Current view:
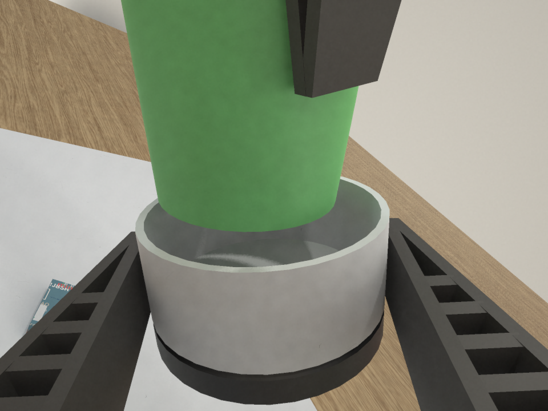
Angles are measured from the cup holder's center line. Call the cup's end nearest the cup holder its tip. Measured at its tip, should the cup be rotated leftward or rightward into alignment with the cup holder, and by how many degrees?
Rightward, 5°

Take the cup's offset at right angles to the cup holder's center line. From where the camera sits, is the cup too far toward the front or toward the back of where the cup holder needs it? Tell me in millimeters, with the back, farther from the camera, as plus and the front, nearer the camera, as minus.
+6.5 mm

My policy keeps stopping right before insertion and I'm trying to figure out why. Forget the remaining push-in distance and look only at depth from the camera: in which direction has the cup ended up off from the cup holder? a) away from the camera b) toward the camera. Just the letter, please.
a

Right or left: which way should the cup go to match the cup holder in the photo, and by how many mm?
Right, 3.6 mm

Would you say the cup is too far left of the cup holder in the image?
Yes
